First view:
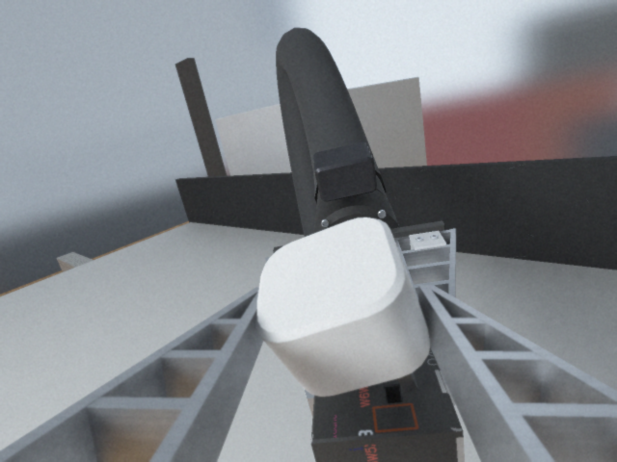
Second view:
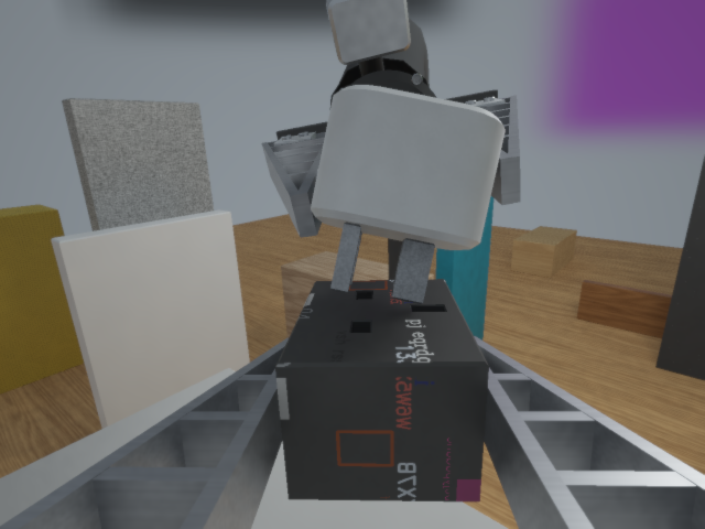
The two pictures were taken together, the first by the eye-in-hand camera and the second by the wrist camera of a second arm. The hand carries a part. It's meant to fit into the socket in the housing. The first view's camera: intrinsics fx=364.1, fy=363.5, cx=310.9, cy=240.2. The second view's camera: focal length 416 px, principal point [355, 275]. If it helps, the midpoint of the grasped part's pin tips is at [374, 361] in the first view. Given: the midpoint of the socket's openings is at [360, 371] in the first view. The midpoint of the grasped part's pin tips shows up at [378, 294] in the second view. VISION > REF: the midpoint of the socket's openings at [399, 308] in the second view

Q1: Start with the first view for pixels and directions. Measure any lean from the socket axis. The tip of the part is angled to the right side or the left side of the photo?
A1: It is angled to the right side.

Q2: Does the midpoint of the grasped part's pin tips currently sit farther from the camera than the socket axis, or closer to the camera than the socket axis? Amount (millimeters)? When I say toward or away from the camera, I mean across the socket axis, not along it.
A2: 0.2 mm closer

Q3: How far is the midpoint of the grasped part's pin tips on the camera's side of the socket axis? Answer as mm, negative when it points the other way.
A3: 0.2

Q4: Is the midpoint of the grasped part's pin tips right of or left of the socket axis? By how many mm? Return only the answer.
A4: 5.4 mm right

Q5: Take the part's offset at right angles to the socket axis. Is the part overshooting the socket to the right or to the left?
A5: right

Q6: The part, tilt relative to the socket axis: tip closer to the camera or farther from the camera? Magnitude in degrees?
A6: 14.3° farther

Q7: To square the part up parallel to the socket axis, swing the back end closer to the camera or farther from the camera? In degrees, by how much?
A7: 14.3° farther
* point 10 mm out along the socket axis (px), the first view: [356, 348]
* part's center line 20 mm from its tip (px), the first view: [354, 325]
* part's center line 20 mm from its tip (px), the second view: [394, 219]
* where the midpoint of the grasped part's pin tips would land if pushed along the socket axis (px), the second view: [378, 308]
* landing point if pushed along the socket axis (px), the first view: [376, 369]

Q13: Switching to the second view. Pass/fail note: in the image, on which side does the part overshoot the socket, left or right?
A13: Left

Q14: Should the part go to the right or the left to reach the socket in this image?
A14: The right

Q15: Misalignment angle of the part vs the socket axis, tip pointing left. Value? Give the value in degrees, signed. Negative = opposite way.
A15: 12.5

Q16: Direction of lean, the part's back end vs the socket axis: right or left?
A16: right

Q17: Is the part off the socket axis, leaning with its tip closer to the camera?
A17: yes

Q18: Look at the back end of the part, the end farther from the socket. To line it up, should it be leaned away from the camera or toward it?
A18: Toward it
